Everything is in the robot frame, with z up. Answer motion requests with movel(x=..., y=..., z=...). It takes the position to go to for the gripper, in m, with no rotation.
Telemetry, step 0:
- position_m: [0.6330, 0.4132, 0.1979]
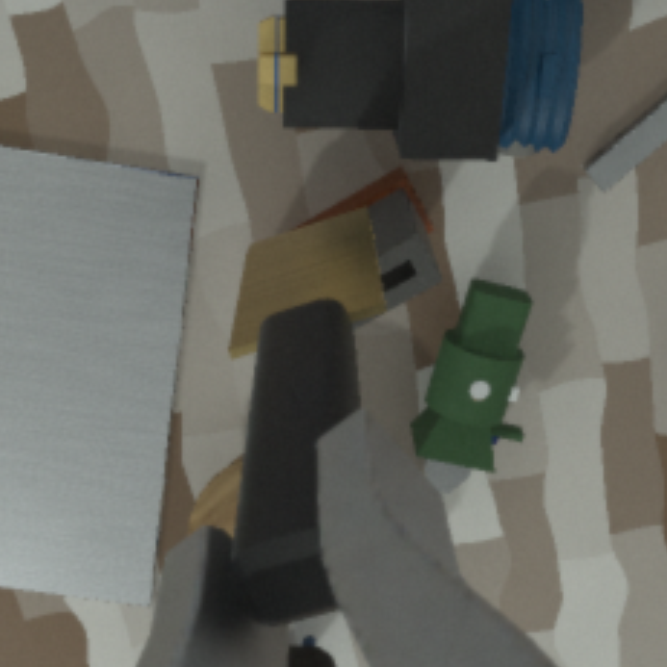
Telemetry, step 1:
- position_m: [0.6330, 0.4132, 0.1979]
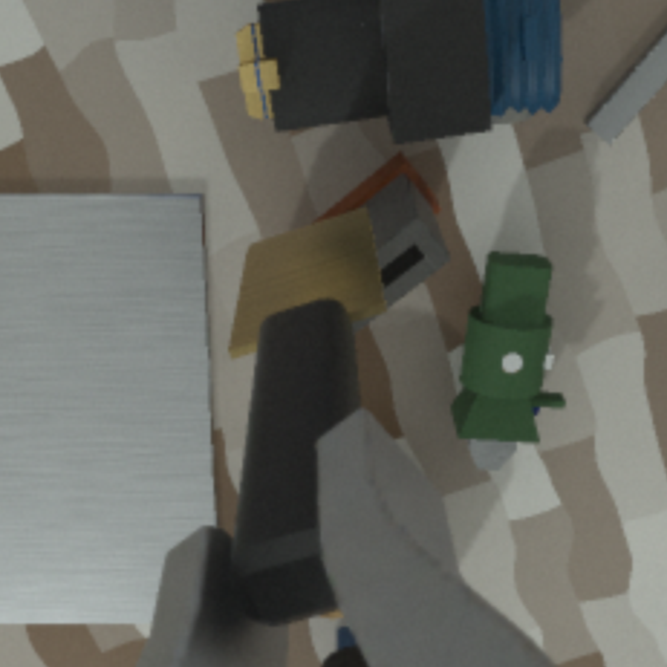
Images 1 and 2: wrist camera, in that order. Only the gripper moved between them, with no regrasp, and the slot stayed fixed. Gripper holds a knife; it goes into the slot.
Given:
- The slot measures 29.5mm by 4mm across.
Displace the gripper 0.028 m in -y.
movel(x=0.6330, y=0.3852, z=0.1979)
